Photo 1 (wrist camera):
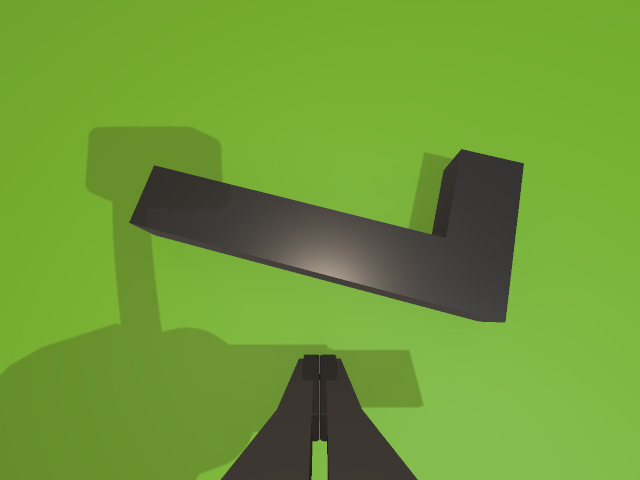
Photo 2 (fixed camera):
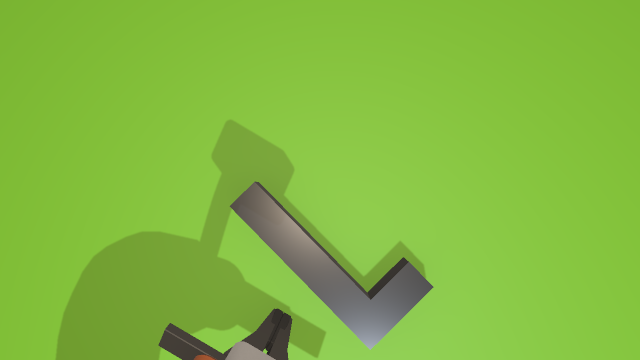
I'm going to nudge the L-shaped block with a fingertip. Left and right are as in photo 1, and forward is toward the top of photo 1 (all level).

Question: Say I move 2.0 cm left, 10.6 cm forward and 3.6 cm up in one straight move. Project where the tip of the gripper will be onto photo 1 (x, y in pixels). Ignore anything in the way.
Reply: (266, 73)

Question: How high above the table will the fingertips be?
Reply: 4.1 cm

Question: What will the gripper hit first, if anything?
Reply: The L-shaped block
